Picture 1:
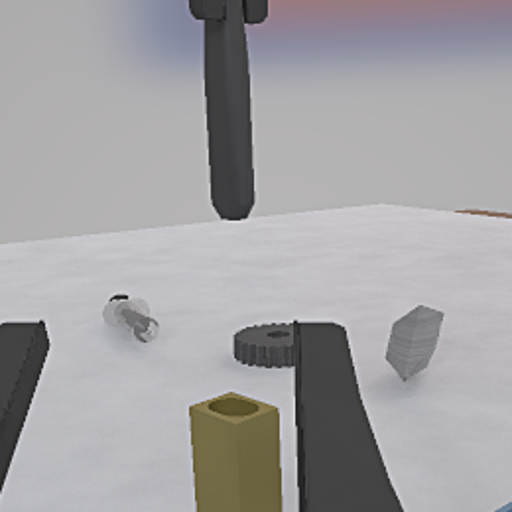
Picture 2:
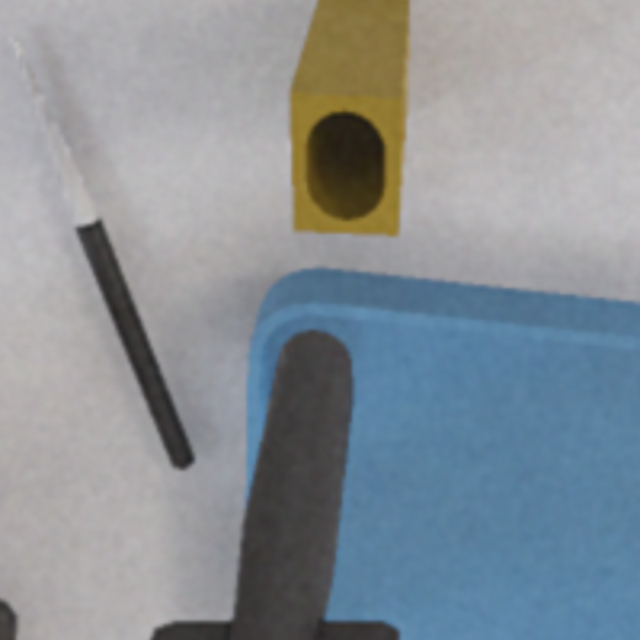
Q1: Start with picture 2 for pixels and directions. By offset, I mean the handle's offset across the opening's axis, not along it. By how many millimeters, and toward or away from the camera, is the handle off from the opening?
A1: 4.0 mm away from the camera.
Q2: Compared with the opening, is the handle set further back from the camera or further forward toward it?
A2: Further back
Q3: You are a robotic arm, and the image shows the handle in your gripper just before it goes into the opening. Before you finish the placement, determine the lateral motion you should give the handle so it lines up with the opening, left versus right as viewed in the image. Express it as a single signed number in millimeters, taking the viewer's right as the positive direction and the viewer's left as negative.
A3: -0.7 mm
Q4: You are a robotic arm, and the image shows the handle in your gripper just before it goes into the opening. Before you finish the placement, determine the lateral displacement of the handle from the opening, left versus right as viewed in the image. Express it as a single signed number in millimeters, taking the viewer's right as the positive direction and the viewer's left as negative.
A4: +0.7 mm
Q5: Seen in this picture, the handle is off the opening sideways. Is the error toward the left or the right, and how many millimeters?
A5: Toward the right, 0.7 mm
